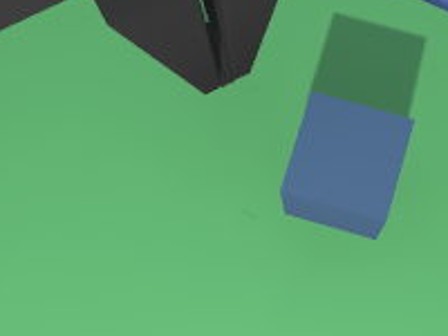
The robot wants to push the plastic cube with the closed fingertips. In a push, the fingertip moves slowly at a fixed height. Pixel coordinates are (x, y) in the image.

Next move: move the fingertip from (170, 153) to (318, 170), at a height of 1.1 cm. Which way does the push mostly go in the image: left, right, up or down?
right

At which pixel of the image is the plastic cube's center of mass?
(345, 169)

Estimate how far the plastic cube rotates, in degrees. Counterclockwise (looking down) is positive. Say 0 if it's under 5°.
0
